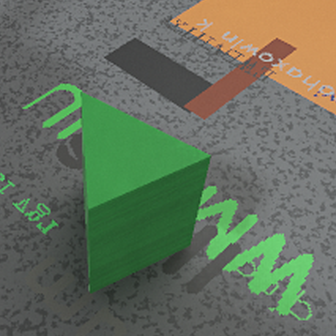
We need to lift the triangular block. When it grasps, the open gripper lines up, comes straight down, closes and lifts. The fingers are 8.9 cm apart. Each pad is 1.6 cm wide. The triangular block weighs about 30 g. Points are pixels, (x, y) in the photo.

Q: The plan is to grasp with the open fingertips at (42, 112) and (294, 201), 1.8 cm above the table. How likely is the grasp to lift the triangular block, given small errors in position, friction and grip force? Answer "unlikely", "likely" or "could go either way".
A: could go either way
